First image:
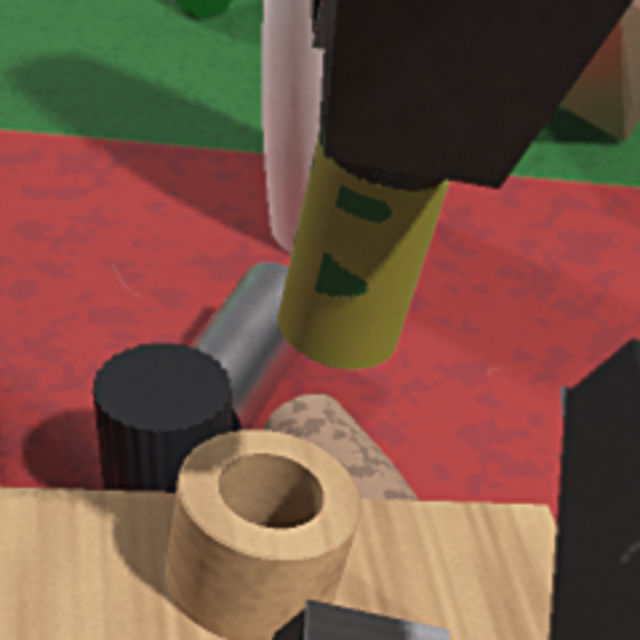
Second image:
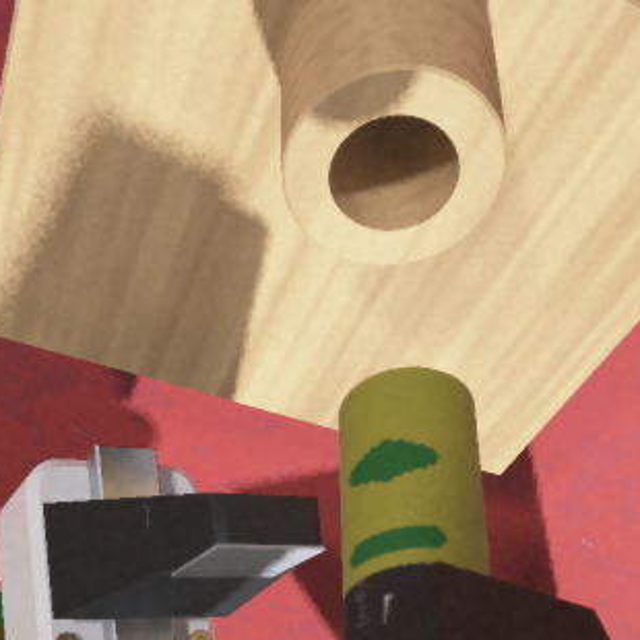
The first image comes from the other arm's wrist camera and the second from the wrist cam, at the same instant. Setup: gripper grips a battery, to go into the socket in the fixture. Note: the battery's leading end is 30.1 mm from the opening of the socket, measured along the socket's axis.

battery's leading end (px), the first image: (336, 331)
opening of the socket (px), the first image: (271, 490)
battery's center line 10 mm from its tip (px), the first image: (356, 258)
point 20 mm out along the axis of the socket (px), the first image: (297, 374)
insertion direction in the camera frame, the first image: [-0.21, 0.64, 0.74]
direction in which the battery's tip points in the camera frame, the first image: [-0.23, 0.62, 0.75]
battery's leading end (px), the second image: (406, 411)
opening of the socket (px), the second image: (393, 175)
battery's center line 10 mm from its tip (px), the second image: (410, 490)
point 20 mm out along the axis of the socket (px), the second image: (402, 305)
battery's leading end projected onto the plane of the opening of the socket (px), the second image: (393, 212)
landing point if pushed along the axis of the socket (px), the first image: (291, 513)

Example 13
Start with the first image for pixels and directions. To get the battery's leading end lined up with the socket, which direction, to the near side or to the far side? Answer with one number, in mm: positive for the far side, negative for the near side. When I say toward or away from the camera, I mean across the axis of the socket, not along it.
3.5

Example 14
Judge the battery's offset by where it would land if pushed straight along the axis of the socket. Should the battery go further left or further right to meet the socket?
left

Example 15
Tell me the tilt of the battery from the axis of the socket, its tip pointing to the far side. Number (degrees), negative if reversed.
1

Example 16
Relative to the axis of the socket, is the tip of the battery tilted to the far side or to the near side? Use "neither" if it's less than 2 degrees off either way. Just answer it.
neither

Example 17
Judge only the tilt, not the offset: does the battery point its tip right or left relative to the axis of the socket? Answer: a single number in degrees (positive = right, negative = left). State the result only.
-1

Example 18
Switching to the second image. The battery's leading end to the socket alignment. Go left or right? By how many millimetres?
0.3 mm right

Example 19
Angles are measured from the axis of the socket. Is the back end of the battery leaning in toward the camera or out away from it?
away

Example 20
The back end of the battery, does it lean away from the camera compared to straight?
Yes
